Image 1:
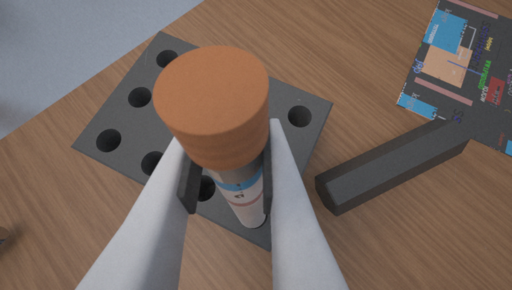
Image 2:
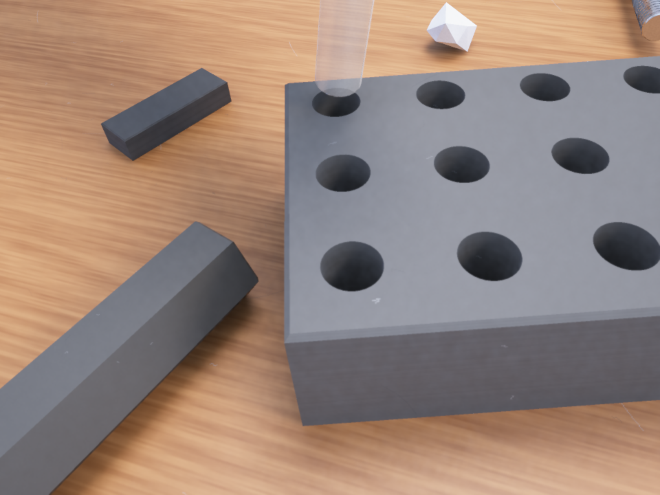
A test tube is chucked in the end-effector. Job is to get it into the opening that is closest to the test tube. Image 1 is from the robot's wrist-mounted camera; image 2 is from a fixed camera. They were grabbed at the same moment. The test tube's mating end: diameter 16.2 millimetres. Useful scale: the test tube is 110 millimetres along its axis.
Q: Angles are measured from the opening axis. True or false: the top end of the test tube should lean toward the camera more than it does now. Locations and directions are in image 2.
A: False
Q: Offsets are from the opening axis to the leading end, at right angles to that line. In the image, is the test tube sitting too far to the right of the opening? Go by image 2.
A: Yes
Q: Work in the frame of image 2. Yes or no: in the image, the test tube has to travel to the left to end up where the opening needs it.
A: Yes
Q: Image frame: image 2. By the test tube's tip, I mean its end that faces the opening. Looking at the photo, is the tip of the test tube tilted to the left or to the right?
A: To the left.
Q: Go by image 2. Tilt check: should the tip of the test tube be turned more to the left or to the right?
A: right
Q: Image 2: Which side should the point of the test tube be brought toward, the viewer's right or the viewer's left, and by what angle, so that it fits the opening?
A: The viewer's right, 7°
